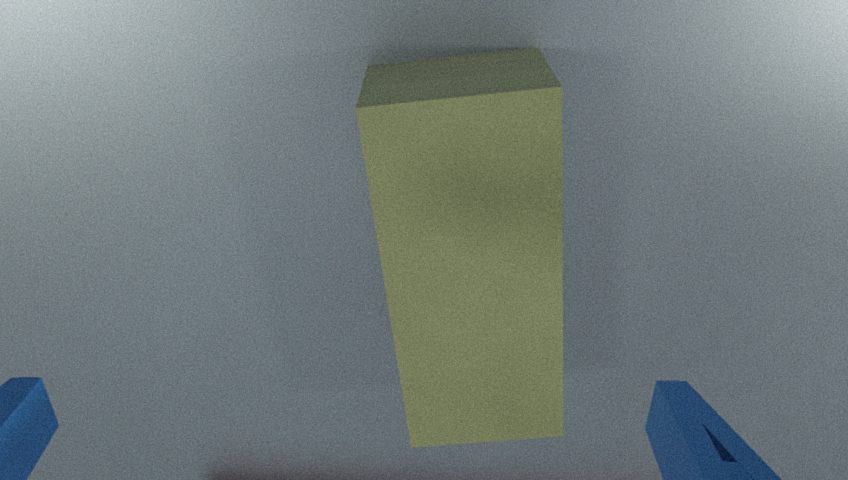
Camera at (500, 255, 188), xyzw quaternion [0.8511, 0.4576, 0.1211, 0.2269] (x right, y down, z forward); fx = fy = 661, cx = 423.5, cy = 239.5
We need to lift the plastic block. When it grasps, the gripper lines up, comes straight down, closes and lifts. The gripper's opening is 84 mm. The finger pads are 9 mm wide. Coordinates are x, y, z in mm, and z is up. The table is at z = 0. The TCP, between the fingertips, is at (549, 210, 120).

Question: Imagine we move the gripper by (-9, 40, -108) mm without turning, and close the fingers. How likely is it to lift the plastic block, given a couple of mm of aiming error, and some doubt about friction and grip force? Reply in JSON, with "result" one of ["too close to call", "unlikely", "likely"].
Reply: {"result": "unlikely"}

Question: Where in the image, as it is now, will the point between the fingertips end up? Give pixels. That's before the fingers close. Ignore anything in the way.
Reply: (493, 25)
